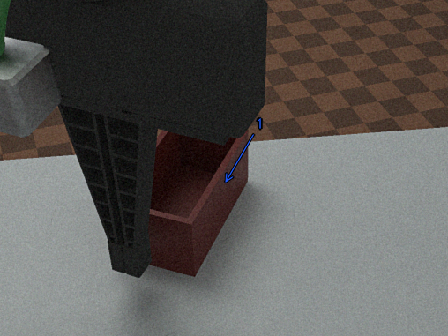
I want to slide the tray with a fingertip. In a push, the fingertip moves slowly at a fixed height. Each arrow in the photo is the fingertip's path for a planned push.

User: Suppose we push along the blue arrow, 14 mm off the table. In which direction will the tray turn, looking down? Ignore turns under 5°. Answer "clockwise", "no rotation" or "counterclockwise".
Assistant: clockwise
